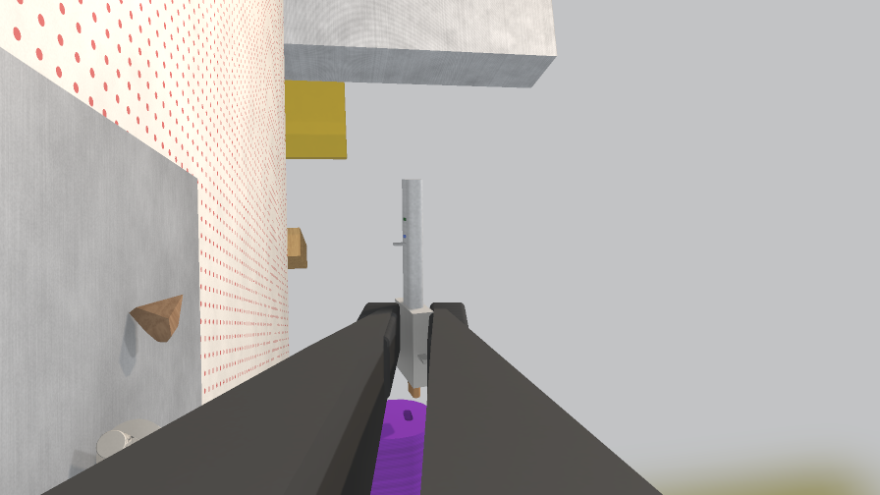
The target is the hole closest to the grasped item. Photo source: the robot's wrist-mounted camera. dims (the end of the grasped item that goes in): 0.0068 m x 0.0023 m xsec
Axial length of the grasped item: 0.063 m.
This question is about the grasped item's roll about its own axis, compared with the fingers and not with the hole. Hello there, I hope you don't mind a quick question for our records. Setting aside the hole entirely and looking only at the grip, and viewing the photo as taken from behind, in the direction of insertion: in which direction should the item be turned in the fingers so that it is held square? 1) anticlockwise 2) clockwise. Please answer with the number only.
2
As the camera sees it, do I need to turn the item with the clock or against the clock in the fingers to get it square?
with
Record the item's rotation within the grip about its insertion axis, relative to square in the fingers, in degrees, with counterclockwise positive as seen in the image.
+20°
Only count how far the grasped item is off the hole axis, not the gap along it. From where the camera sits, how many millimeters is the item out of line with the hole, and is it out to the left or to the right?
2 mm, to the right
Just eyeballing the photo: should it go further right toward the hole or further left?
It should go further left.
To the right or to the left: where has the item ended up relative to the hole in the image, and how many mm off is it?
To the right, 2 mm
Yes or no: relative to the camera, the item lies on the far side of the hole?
No
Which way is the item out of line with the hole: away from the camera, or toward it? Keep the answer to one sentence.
It is out of line toward the camera.
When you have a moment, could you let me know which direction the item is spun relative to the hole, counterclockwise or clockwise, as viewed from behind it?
Counterclockwise
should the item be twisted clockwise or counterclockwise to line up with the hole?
clockwise
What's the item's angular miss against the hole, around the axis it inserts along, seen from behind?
9 degrees counterclockwise
